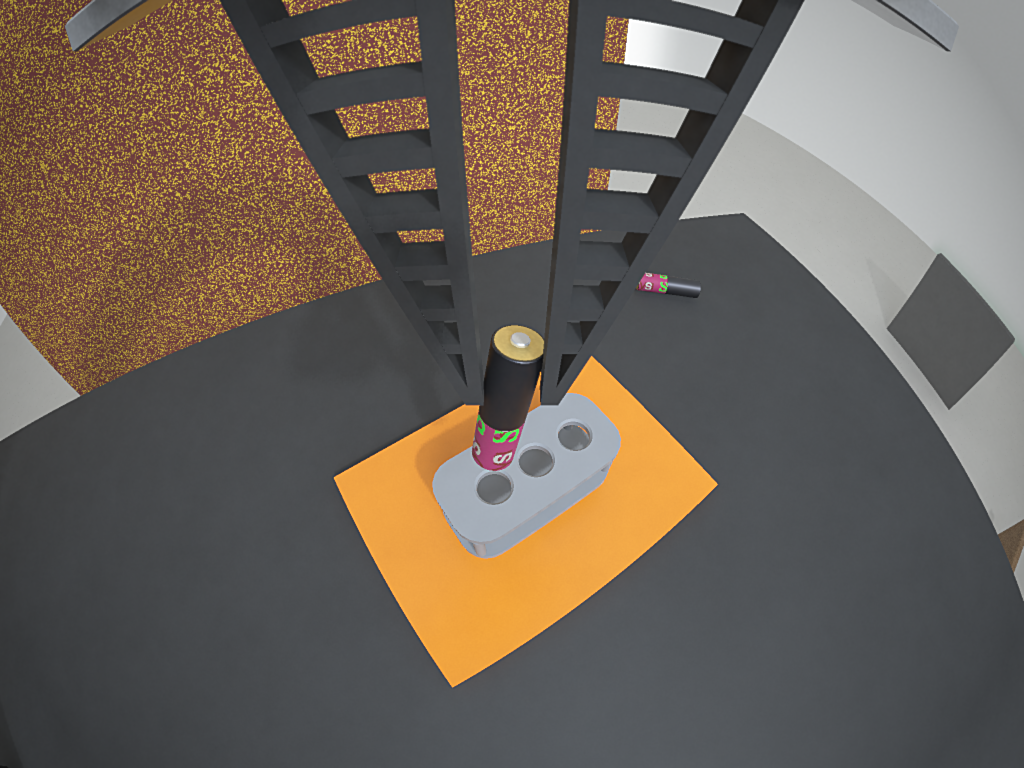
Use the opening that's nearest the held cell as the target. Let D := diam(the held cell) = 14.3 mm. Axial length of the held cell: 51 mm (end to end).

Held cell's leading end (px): (492, 453)
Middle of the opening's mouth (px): (493, 486)
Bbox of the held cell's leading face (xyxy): [471, 436, 513, 471]
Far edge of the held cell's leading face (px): (490, 436)
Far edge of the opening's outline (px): (492, 470)
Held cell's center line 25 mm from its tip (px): (504, 406)
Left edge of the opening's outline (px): (476, 487)
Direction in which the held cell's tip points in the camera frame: [-0.17, 0.68, 0.72]
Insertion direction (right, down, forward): [0.00, 0.59, 0.81]
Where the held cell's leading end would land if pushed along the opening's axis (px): (496, 493)
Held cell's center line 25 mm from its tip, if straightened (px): (489, 414)
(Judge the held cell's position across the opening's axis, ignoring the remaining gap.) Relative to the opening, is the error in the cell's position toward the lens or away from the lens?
Toward the lens
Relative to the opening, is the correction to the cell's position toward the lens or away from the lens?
Away from the lens
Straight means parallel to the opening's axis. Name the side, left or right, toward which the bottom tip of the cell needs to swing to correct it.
right
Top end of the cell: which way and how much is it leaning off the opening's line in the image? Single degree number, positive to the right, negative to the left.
11°
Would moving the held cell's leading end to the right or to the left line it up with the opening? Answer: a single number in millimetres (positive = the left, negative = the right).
0.8
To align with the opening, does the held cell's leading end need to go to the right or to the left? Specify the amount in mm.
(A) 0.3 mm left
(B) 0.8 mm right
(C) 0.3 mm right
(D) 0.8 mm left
D
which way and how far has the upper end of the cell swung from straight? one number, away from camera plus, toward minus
+6°
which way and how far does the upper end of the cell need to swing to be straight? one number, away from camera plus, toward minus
-6°
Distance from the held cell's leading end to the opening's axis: 3.4 mm
